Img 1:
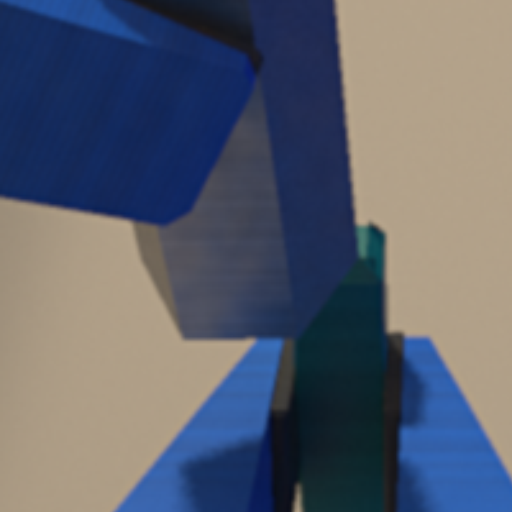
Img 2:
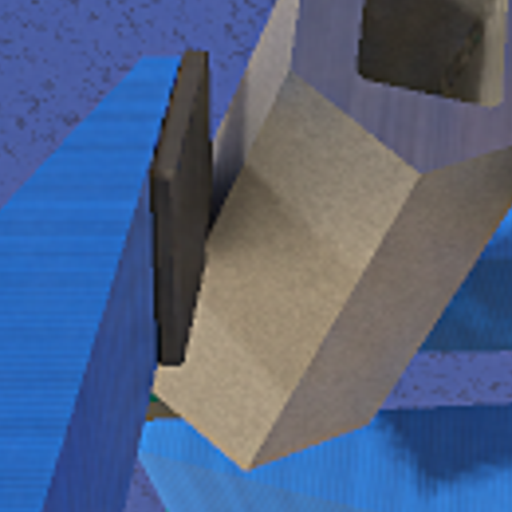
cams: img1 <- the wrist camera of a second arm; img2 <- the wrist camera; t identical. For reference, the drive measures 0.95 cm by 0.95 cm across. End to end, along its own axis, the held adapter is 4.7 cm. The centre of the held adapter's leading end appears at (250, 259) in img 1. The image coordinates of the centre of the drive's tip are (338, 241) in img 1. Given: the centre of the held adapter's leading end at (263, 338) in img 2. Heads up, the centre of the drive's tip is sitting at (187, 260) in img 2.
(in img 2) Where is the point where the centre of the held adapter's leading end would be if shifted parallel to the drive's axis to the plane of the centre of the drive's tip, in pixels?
(265, 357)
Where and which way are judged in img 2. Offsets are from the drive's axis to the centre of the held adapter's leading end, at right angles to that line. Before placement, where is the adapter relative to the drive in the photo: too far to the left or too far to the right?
It's too far to the right.
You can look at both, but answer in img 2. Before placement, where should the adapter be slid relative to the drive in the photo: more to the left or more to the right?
It should be slid more to the left.
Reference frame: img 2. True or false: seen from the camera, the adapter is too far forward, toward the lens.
True
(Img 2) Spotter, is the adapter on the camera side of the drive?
Yes
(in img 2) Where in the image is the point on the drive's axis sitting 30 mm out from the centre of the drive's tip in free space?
(152, 53)
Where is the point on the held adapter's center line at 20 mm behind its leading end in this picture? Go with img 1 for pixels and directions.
(226, 121)
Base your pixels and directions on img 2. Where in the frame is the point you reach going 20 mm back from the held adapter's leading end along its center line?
(328, 221)
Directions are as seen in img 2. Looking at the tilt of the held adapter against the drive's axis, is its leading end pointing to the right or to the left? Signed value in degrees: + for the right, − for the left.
-17
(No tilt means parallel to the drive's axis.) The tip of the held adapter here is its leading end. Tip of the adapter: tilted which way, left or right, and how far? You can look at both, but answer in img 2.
17° to the left
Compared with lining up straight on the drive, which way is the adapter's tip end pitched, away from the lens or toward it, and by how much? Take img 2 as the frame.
Away from the lens, 6°
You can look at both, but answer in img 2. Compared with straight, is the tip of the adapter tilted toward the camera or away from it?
The tip is tilted 6° away from the camera.
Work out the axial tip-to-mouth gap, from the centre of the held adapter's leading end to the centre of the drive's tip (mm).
3
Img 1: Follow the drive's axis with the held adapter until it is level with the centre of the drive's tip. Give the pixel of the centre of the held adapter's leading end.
(251, 285)
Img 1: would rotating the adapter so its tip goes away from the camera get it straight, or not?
no
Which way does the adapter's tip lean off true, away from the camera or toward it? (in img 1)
Away
